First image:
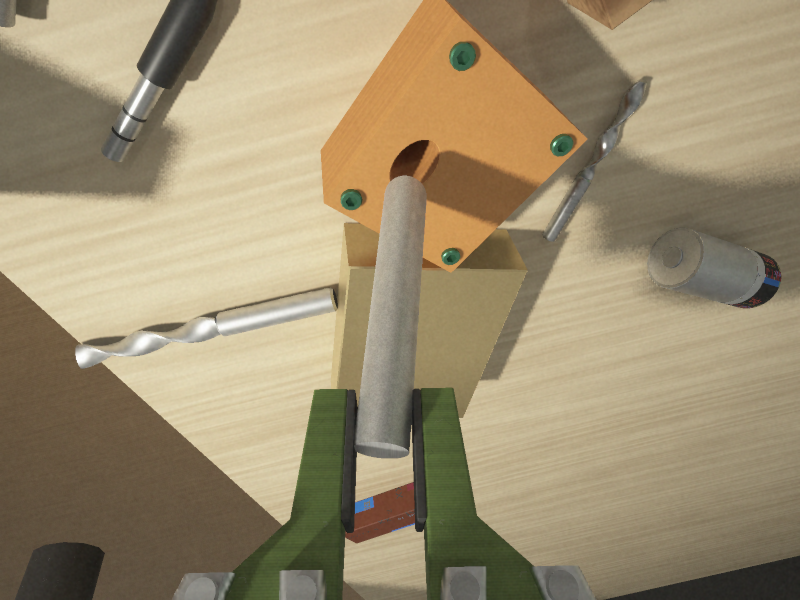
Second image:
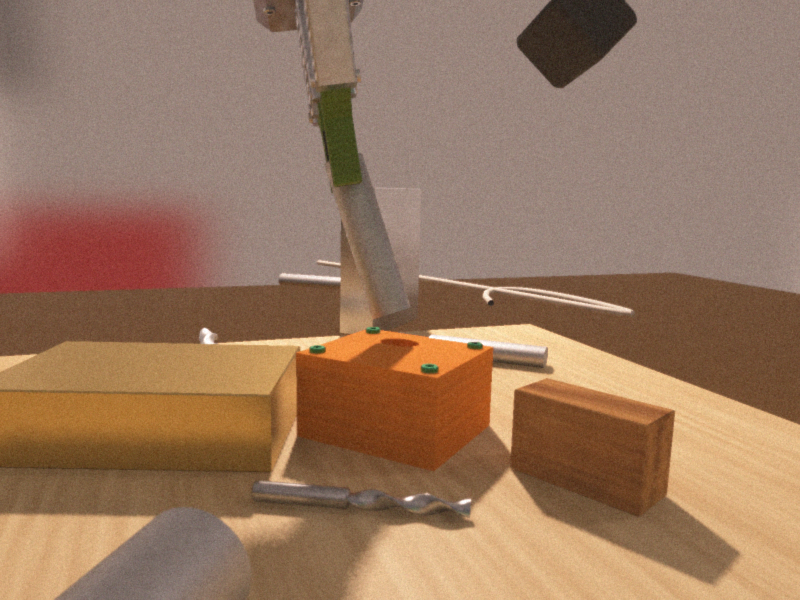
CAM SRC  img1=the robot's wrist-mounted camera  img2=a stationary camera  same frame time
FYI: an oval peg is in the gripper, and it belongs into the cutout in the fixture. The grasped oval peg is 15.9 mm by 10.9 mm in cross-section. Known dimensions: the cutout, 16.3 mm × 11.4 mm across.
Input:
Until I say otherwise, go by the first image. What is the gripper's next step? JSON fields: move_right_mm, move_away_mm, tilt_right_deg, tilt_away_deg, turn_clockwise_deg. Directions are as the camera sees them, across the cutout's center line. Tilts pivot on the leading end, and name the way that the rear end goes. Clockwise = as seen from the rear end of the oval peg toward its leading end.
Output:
{"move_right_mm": 4.8, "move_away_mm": -1.4, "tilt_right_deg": 17, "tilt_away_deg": -13, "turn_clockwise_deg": 38}

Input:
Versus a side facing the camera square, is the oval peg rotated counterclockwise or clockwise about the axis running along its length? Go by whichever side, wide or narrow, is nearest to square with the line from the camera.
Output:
counterclockwise
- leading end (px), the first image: (405,197)
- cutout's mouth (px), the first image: (414,166)
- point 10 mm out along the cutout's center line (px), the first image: (421,185)
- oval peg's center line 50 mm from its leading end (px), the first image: (387,382)
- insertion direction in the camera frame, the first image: [-0.15, -0.69, 0.71]
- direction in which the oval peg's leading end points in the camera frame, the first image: [0.08, -0.87, 0.48]
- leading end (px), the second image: (391,313)
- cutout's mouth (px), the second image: (399,342)
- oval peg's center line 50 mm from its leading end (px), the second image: (354,193)
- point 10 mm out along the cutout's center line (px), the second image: (400,317)
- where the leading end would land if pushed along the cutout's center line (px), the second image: (391,339)
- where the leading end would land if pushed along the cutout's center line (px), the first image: (399,176)

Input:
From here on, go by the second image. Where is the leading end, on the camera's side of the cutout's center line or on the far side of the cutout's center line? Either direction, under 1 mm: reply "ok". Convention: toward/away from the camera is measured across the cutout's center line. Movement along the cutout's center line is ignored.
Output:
far side

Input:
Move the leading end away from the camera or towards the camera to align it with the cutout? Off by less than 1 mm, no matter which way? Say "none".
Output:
towards
